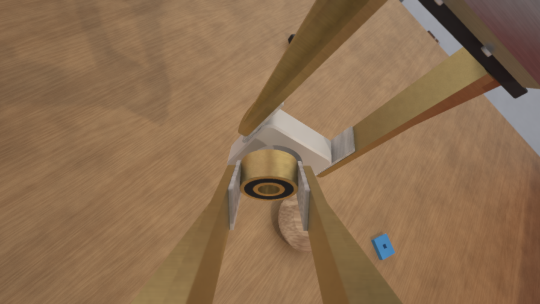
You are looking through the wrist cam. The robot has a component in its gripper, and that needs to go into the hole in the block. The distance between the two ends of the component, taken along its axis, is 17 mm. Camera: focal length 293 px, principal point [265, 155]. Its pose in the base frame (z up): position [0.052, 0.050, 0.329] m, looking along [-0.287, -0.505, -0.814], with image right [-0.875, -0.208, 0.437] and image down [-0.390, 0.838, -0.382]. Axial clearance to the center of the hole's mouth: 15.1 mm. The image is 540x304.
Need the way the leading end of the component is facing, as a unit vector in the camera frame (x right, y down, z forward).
[0.02, -0.85, 0.52]

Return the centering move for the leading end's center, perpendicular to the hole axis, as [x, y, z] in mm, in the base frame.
[-11.1, 2.4, -12.3]

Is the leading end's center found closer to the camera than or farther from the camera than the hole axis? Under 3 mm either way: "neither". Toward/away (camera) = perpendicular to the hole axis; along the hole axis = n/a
closer

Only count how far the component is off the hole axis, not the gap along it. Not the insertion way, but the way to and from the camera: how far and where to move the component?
16.0 mm farther from the camera

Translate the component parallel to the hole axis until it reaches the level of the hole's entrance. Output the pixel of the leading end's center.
[271, 146]

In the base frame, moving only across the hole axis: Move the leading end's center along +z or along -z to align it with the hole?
-z

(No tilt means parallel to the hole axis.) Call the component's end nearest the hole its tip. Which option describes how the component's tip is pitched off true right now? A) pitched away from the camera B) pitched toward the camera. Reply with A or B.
B

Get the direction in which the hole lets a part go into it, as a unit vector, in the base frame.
[0.01, -0.98, -0.20]

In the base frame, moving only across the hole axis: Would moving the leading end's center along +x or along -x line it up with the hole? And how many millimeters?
11.1 mm -x

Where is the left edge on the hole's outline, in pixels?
[251, 159]

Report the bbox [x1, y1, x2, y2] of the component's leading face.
[241, 149, 297, 177]

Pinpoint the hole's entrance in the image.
[276, 162]

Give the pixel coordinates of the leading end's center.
[269, 164]

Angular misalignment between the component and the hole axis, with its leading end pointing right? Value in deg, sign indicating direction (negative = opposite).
-6

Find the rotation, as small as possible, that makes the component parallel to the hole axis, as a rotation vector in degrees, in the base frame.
[6, 2, -9]
